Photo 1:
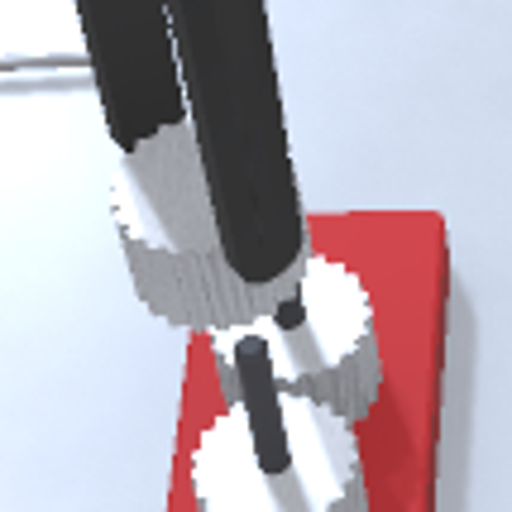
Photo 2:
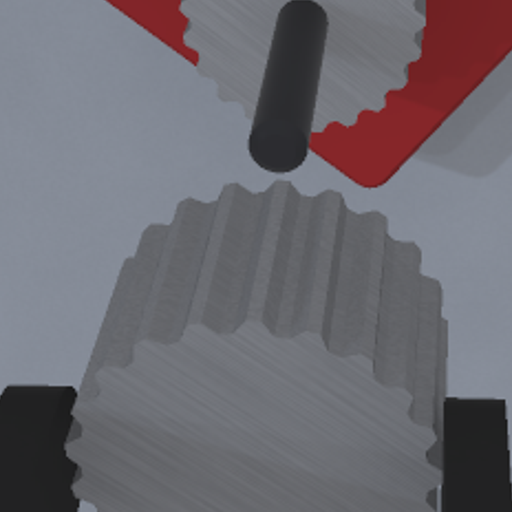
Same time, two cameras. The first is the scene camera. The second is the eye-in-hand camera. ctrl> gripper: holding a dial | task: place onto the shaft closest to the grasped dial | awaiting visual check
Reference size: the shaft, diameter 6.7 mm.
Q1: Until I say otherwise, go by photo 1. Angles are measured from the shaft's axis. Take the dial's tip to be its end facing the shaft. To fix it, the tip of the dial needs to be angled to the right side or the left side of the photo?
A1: It needs to be angled to the left side.
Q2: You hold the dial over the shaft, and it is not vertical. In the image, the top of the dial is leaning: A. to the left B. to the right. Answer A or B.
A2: A
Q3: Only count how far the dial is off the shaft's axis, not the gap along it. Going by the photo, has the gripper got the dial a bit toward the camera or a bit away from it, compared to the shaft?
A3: A bit toward the camera, 4 mm.
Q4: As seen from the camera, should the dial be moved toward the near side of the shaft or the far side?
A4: far
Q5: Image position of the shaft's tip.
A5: [249, 344]
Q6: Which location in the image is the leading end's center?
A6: [222, 262]
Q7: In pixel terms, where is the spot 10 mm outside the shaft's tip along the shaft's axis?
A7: [242, 310]
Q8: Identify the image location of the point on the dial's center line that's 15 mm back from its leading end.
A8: [208, 207]
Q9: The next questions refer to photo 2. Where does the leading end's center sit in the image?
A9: [281, 324]
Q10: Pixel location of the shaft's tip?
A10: [277, 151]
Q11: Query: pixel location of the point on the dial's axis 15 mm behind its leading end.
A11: [262, 425]
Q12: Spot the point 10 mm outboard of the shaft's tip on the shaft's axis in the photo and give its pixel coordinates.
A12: [268, 196]
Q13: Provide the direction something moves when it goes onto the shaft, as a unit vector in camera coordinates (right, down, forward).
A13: [0.04, -0.57, 0.82]
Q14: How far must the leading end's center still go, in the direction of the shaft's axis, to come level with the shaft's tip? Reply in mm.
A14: 29 mm
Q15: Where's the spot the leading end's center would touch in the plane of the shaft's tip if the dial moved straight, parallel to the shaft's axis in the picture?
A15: [304, 177]
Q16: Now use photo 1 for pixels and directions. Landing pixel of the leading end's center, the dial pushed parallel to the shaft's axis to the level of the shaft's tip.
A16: [244, 363]
